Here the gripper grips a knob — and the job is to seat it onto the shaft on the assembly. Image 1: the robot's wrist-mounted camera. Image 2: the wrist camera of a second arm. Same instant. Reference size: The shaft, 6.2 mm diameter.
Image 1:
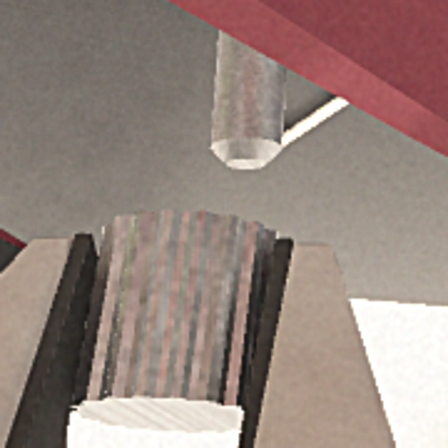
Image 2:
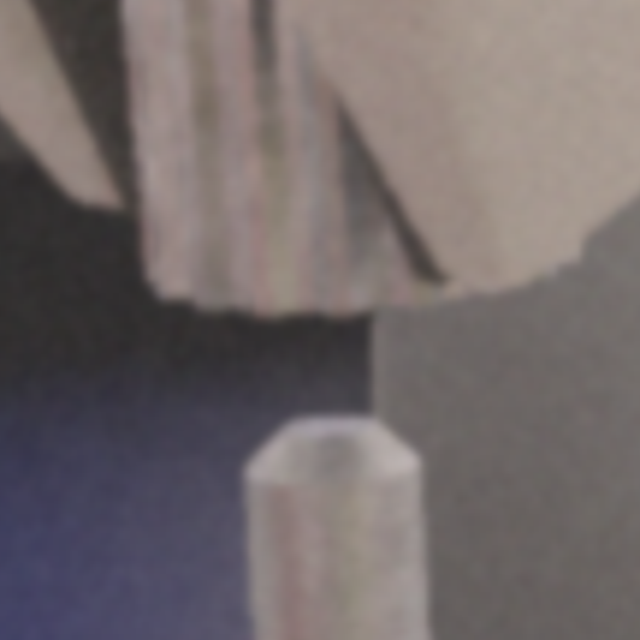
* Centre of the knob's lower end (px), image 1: (194, 237)
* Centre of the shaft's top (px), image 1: (245, 164)
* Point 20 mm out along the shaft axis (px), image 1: (231, 411)
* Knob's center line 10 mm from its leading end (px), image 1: (176, 361)
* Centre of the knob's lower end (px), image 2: (369, 259)
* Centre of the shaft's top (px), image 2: (330, 426)
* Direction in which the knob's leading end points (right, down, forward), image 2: [0.07, 0.99, 0.16]
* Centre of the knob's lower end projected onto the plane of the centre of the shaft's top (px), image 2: (378, 441)
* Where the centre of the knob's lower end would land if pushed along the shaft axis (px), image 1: (200, 162)
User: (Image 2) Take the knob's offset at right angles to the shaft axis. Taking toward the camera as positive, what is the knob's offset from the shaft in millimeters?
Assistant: 3.5 mm
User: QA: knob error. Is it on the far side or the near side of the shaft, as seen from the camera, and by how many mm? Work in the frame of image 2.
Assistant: Near side, 3.5 mm
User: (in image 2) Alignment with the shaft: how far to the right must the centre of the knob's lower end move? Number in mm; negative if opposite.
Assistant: -1.7
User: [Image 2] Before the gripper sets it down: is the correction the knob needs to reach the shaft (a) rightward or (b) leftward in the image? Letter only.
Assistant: b
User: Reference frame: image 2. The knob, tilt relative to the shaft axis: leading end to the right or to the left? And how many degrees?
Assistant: Right, 1 deg
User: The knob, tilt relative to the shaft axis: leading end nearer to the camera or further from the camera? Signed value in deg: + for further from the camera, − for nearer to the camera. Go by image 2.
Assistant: 5
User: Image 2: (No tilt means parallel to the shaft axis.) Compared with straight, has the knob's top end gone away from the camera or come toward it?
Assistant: Toward
